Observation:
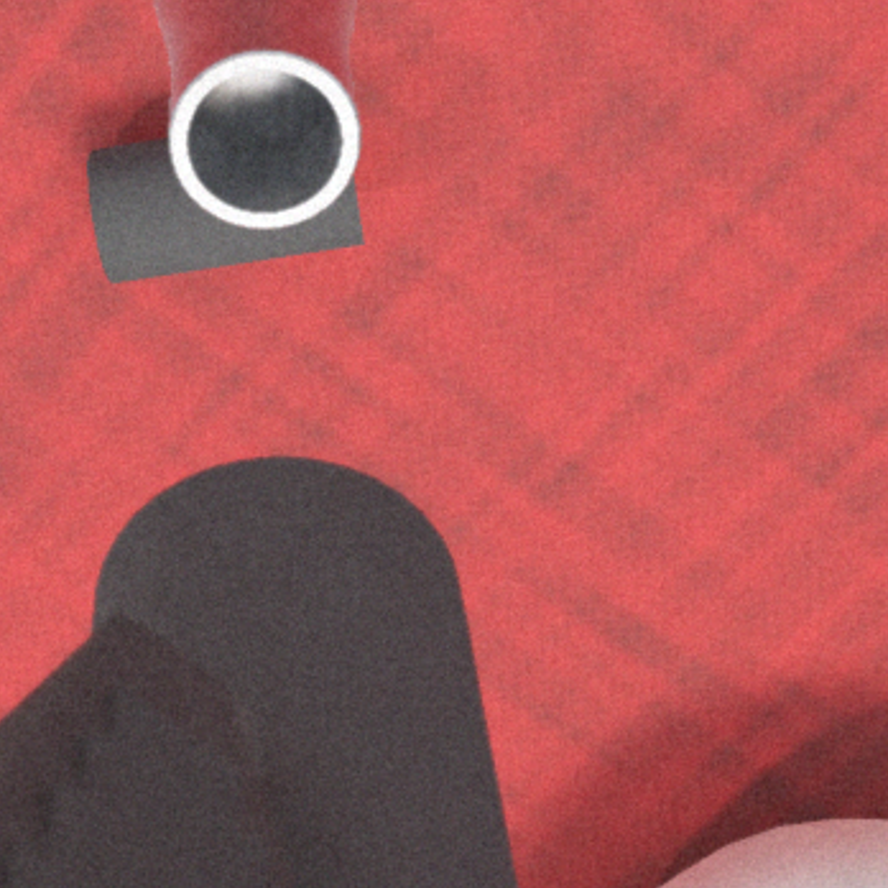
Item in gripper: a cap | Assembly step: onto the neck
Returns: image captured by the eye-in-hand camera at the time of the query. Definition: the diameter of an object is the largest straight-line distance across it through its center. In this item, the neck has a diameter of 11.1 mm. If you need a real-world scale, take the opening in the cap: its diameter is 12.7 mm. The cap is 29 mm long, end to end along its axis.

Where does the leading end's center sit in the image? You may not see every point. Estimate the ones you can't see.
[277, 609]

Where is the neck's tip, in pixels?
[264, 142]

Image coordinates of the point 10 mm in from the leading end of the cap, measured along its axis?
[285, 772]

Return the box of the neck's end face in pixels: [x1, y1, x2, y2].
[168, 52, 360, 229]

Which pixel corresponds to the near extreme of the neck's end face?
[260, 52]

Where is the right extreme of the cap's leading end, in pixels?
[461, 600]

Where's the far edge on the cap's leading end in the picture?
[285, 755]

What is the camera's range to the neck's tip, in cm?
11.4 cm

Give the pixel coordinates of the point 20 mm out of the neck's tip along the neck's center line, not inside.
[274, 305]

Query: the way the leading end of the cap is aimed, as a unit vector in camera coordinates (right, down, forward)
[0.00, -0.41, 0.91]

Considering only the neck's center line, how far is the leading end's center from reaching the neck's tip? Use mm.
36.4 mm

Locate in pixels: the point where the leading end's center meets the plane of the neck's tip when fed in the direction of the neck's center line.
[259, 232]

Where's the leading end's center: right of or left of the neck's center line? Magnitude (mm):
left, 0.6 mm

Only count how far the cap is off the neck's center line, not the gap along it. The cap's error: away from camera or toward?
Away from the camera.

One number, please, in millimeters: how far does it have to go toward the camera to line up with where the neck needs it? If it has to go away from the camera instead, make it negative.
+5.7 mm
